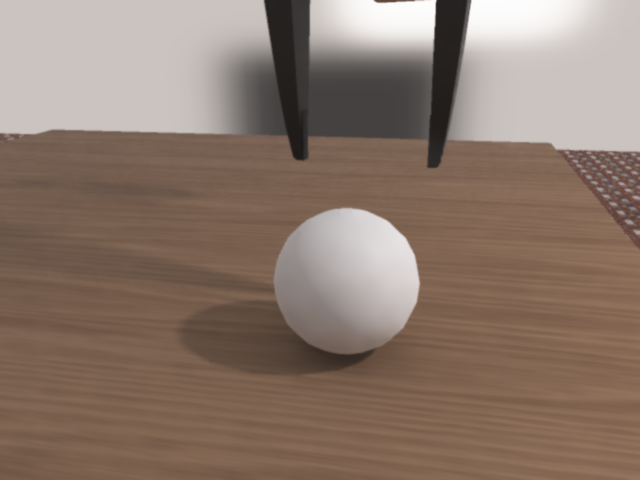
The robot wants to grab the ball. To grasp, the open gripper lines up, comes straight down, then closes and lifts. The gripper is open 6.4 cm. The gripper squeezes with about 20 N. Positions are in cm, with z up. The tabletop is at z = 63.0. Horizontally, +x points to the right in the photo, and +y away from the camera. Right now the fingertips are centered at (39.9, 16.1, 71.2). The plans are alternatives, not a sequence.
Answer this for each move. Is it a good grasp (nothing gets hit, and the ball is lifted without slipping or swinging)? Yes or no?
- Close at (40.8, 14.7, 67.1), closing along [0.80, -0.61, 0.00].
No
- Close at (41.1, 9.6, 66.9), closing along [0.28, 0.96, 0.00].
No
